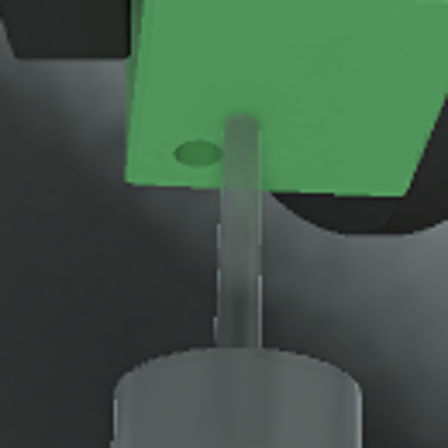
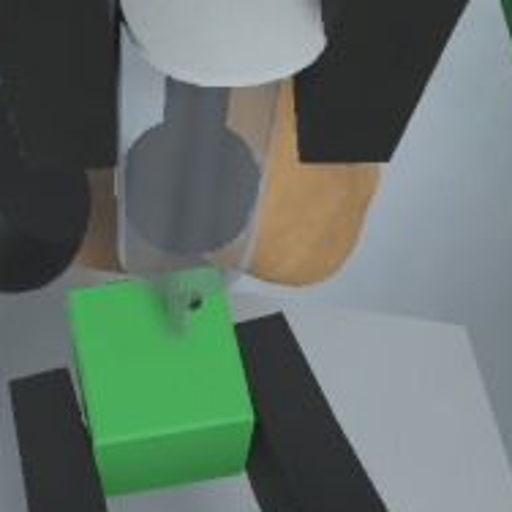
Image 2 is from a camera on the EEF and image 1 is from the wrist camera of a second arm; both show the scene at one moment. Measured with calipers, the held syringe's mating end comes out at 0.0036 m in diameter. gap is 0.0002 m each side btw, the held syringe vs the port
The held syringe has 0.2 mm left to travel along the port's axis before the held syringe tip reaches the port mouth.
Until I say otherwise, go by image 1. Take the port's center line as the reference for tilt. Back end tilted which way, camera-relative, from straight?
Away from the camera.
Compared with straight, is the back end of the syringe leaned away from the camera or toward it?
Away from the camera
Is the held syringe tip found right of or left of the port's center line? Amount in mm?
3.5 mm right
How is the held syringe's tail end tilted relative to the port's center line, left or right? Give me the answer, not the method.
left
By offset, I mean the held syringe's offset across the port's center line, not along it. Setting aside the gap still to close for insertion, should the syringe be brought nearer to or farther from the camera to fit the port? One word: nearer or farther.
farther
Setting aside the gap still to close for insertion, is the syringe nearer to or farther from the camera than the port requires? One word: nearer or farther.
nearer
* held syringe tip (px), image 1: (241, 124)
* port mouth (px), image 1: (198, 153)
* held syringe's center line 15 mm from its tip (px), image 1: (239, 294)
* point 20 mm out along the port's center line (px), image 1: (200, 374)
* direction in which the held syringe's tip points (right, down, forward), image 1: [0.02, -0.94, 0.34]
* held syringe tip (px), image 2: (177, 329)
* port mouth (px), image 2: (189, 299)
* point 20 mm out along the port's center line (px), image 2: (195, 230)
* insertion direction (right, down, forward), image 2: [0.01, 0.33, 0.94]
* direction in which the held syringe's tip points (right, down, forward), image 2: [-0.01, 0.37, 0.93]
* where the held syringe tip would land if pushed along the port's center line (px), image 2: (176, 329)
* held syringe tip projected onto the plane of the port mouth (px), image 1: (241, 122)
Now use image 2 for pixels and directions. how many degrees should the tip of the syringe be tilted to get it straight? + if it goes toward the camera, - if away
-2°
